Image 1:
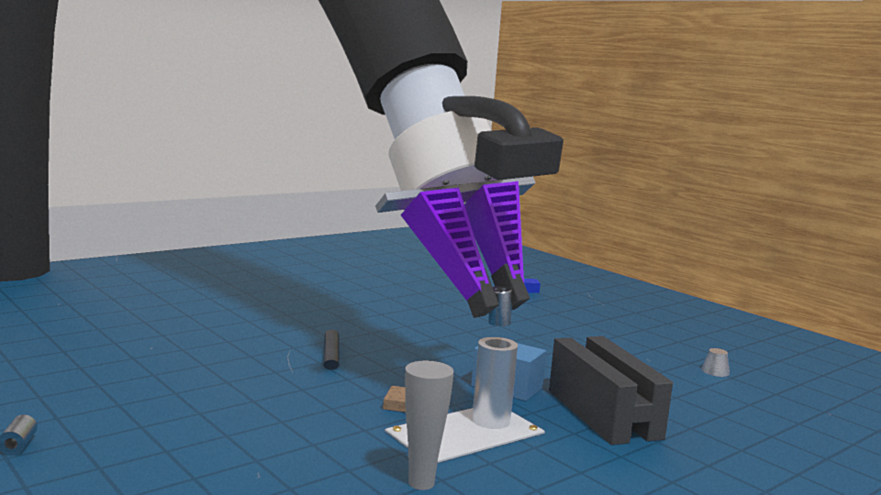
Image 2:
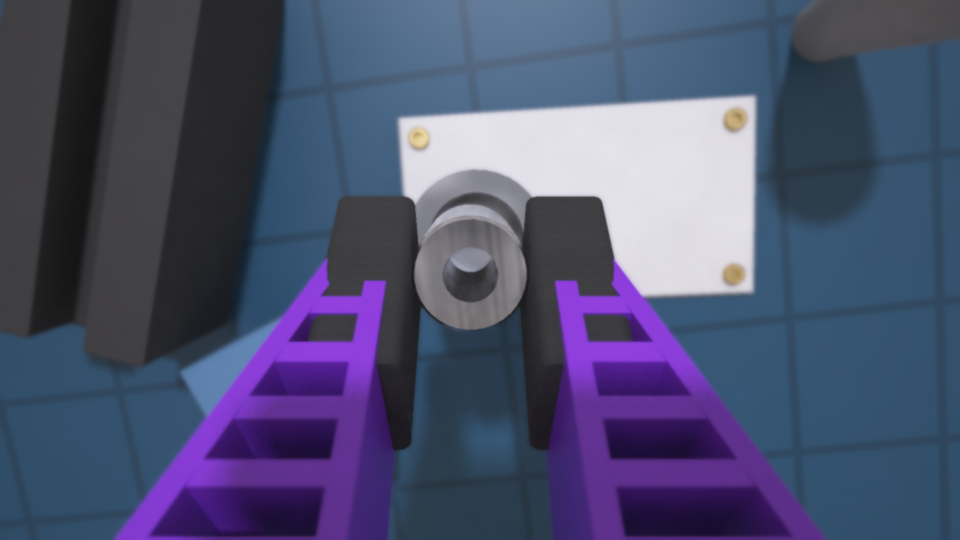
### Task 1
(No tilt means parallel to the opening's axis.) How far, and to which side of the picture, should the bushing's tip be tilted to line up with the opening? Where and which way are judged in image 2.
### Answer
4° to the right
